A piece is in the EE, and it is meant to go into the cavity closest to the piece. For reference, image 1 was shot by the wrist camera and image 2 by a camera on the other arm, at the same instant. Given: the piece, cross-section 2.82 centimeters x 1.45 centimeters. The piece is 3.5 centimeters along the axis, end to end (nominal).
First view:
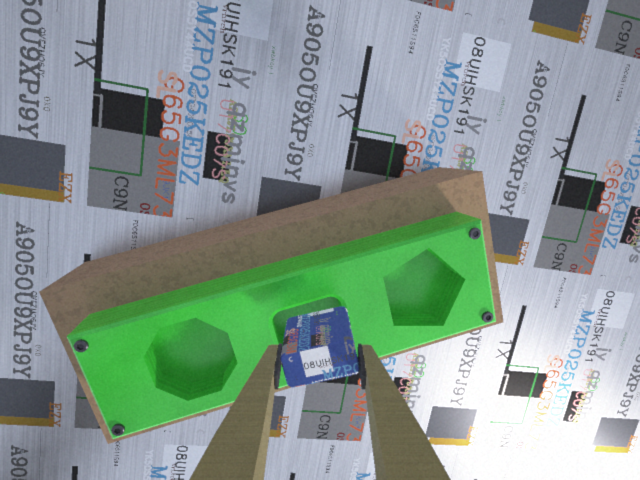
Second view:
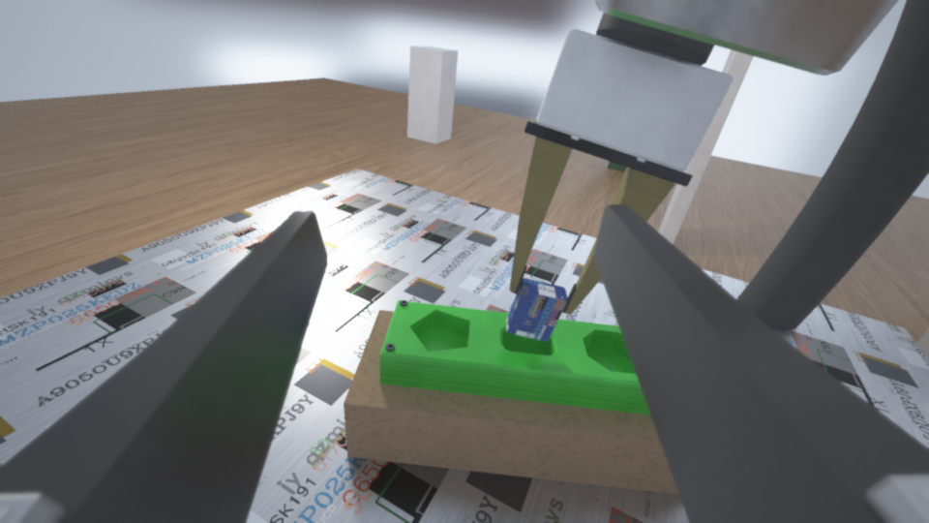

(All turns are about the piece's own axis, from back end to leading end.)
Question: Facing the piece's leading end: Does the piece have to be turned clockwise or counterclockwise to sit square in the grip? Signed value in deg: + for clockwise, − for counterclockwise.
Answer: -13

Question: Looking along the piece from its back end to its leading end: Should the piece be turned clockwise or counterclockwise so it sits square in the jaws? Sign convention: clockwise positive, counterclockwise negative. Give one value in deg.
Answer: 13

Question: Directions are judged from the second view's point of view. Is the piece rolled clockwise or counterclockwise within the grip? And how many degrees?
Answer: 13° counterclockwise
